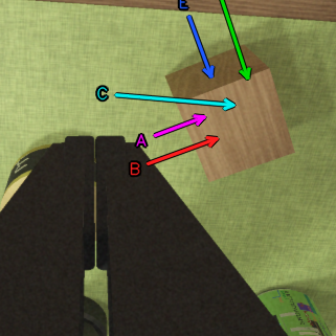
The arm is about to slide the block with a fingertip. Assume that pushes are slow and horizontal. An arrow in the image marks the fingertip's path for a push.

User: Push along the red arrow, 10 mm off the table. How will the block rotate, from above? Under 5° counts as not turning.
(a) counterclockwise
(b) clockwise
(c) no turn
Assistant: a
